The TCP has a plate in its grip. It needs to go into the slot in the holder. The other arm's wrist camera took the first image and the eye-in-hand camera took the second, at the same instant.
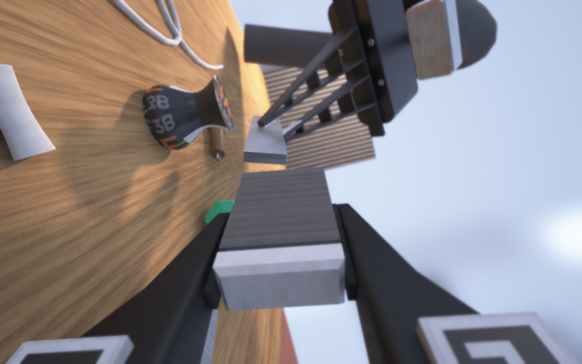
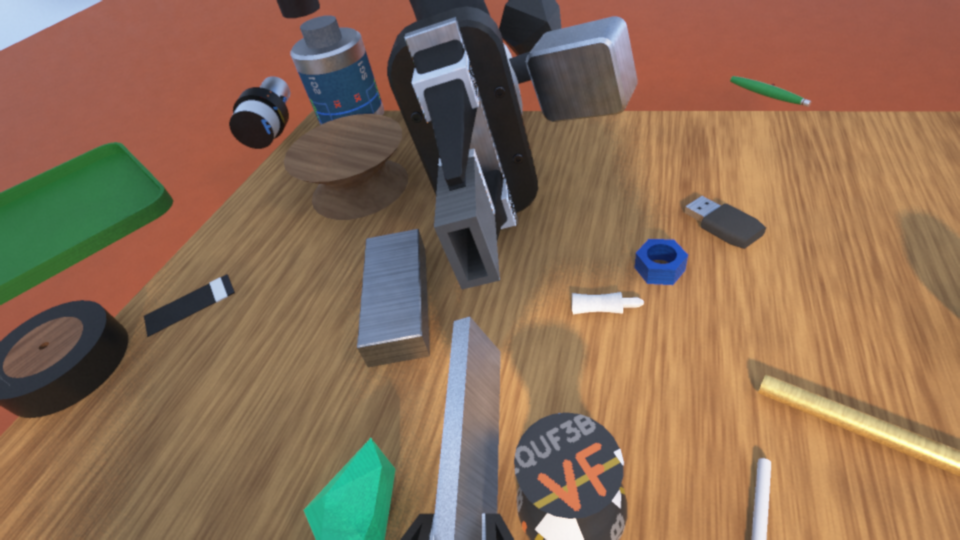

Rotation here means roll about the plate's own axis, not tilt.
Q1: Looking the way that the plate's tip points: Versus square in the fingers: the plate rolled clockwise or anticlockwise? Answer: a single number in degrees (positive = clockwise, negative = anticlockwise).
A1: -28
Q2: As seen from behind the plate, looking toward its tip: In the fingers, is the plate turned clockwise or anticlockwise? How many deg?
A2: anticlockwise, 28°
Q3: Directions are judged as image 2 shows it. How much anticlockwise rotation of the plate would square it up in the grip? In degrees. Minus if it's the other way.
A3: -28
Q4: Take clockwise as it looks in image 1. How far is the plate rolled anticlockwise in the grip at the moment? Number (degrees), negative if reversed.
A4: -28
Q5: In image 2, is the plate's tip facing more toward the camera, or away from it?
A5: away
